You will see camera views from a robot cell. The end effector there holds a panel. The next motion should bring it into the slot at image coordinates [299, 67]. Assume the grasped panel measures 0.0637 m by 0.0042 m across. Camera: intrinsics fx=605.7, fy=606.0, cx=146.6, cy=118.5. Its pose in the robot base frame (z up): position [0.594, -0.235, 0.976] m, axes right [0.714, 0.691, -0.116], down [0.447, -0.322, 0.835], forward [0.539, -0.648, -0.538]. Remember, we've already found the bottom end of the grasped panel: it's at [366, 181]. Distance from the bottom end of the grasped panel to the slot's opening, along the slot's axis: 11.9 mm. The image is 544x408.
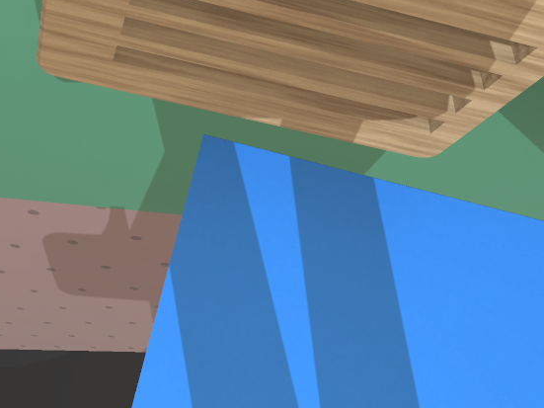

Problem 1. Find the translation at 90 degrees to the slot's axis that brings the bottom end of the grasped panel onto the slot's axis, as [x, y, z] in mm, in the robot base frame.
[-23.4, 1.3, 0.0]

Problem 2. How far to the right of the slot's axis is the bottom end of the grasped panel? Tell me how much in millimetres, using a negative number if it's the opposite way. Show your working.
Leading end at [366, 181], slot at [299, 67]
Gap along the axis ≈ 11.9 mm
Pushed straight in, it lands at [362, 128]
Its miss has a component of 58.6 px to the right
Scale that way ≈ 5.57 px/mm
Offset = 58.6 / 5.57 = 10.5 mm
So: 10.5

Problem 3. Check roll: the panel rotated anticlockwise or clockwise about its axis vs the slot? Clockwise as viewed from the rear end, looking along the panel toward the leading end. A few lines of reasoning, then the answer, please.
Across its leading end, its midline runs from [202, 139] to [541, 226]
Matched to the slot, that would run from [208, 124] to [521, 237]
So it's rolled about 10° anticlockwise
So: anticlockwise

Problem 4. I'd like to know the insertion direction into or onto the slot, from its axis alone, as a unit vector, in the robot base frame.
[0.00, 0.00, -1.00]

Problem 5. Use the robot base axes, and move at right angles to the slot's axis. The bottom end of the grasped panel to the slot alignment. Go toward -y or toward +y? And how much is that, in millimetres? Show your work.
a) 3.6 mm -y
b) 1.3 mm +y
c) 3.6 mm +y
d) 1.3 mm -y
Move to the right ≈ -10.5 mm, along [0.50, 0.87, 0.00]
Move away from the viewer ≈ -20.9 mm, along [0.87, -0.50, 0.00]
y: -10.5 × 0.87 + -20.9 × -0.5 = 1.3 mm
So: b

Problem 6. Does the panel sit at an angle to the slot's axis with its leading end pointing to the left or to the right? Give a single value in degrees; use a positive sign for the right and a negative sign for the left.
8

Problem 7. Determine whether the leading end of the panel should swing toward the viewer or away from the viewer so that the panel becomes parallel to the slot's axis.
toward

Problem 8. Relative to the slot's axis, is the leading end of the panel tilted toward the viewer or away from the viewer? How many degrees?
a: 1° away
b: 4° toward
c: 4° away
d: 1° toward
c

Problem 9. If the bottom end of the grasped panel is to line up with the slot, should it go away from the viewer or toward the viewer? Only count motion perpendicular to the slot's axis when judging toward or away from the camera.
toward

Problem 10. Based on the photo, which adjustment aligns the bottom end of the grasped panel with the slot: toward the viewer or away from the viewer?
toward

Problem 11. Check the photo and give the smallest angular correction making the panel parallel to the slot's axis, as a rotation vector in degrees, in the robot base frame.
[-5, 7, 0]

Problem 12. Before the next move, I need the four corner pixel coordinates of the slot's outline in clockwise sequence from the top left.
[125, 16], [472, 100], [455, 113], [120, 34]

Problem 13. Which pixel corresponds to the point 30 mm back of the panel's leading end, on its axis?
[354, 340]

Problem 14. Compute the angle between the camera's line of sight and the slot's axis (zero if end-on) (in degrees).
52°

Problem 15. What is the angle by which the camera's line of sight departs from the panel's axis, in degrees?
59°

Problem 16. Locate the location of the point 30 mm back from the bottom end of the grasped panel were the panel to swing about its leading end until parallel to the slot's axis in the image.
[381, 346]

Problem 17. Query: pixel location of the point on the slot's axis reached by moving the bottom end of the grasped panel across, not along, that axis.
[300, 124]
